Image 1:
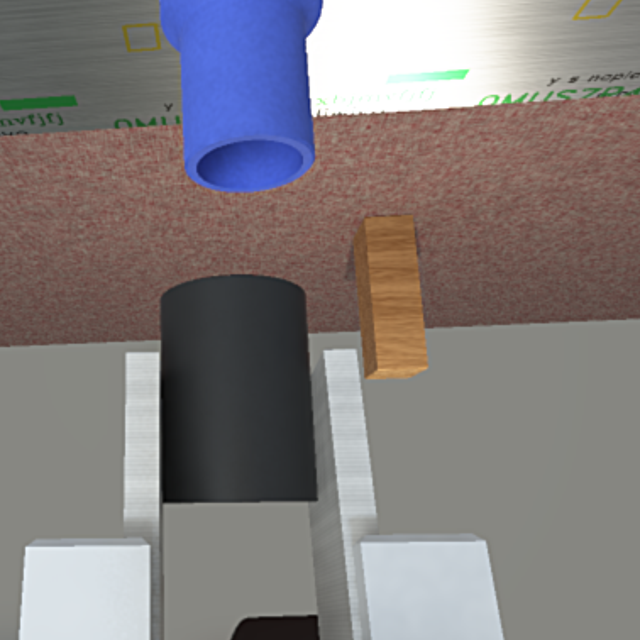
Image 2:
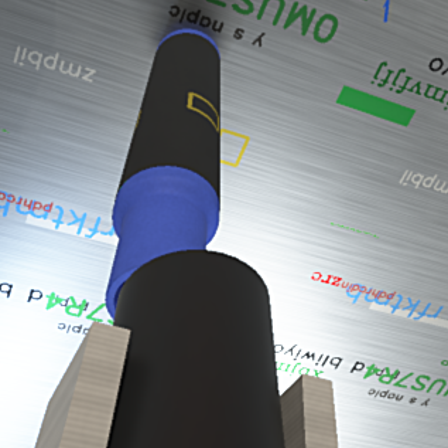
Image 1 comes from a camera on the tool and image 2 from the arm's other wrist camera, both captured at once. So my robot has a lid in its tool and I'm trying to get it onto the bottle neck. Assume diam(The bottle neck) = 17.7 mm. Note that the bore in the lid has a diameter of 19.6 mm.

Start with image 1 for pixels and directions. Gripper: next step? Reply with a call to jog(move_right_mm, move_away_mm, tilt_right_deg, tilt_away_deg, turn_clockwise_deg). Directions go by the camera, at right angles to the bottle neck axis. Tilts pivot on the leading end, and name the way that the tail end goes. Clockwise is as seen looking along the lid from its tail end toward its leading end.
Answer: jog(3.4, -15.5, 1, 2, 0)
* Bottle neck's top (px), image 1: (249, 166)
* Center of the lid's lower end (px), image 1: (232, 297)
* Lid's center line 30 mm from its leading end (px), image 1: (238, 494)
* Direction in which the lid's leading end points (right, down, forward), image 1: [-0.01, -0.98, 0.22]
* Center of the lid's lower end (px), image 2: (195, 305)
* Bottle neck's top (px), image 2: (155, 302)
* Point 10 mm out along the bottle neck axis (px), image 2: (148, 350)
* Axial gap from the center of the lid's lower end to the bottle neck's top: 14 mm
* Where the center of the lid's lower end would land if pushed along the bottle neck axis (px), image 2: (198, 240)
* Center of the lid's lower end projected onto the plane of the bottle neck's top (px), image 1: (228, 211)
